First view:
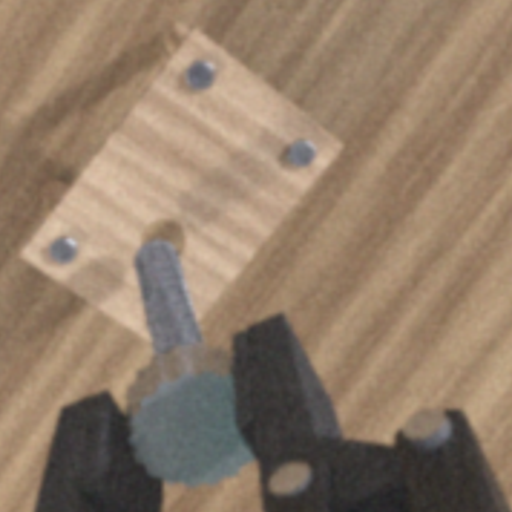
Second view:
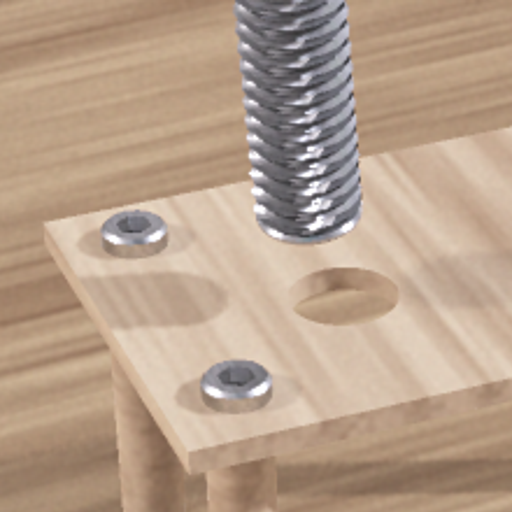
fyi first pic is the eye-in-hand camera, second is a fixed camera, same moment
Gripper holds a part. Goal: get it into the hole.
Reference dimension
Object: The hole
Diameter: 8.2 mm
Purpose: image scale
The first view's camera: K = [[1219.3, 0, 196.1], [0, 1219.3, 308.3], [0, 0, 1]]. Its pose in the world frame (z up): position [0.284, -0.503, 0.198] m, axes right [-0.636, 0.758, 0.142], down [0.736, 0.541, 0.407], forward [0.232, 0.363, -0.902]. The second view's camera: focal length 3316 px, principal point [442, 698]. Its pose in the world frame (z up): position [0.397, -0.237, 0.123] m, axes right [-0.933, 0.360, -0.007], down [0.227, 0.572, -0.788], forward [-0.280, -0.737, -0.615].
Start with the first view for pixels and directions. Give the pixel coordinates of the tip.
[156, 259]
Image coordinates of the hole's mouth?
[163, 240]
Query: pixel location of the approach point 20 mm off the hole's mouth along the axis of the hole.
[178, 284]
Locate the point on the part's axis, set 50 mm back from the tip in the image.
[197, 423]
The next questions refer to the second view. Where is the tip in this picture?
[309, 216]
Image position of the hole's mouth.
[343, 296]
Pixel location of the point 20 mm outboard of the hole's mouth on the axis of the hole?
[336, 47]
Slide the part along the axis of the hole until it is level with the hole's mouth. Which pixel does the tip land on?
[312, 295]
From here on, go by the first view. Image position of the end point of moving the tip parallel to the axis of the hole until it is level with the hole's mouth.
[151, 245]
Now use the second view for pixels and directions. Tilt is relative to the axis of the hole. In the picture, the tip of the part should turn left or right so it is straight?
left
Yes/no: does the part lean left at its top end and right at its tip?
yes
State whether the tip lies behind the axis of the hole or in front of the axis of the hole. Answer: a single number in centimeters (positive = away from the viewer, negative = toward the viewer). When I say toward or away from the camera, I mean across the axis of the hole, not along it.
0.0
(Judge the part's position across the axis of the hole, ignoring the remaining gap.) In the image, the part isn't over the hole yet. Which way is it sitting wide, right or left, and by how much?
Left, 2 mm
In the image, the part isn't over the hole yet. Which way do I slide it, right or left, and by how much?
Right, 2 mm
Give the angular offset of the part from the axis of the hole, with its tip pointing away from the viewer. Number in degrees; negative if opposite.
4.4
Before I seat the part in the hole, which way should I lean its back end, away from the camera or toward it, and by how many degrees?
Away from the camera, by 4.4 degrees.
